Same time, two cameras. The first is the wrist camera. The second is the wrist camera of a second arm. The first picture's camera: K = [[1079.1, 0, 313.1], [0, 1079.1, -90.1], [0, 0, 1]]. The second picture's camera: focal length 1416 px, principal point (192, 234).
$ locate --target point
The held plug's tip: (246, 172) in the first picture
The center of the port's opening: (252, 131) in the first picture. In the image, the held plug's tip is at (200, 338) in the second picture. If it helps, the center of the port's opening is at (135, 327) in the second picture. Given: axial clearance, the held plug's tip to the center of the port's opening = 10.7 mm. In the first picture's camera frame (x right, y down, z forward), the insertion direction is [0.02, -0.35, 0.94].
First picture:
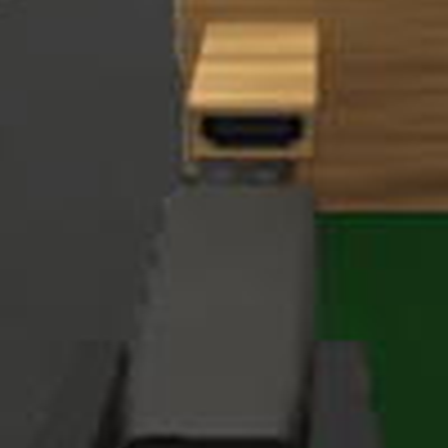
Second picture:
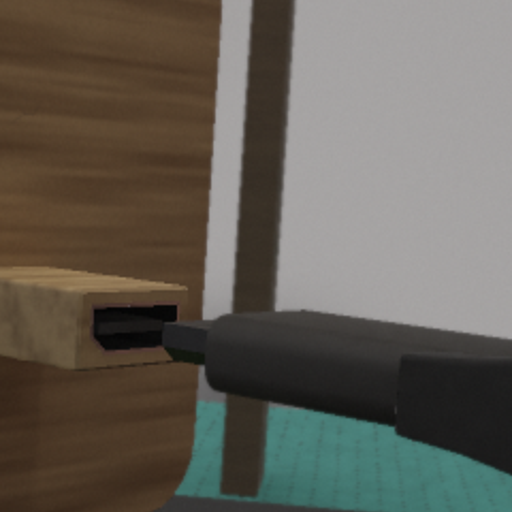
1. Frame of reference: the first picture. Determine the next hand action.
It's lined up and straight, so guide it straight in.
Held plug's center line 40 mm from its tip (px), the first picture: (218, 386)
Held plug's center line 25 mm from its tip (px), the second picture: (376, 368)
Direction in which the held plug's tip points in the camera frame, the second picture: [-0.75, -0.08, 0.66]
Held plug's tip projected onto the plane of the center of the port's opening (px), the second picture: (135, 327)
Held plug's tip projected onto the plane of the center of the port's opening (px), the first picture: (252, 131)
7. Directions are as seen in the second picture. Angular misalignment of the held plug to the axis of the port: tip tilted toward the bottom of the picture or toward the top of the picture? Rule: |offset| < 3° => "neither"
neither
